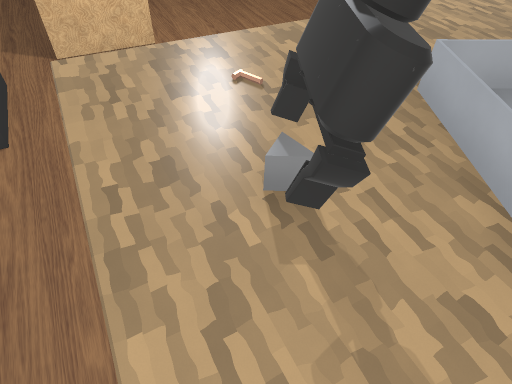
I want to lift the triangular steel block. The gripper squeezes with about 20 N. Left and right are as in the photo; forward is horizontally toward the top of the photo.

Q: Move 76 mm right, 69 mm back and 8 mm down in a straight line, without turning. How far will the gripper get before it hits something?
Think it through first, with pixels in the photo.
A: Path of the gripper's tip: (291, 153) to (428, 242)
Height above the table: 39 mm to 30 mm
Nothing is in the way.
Answer: All the way
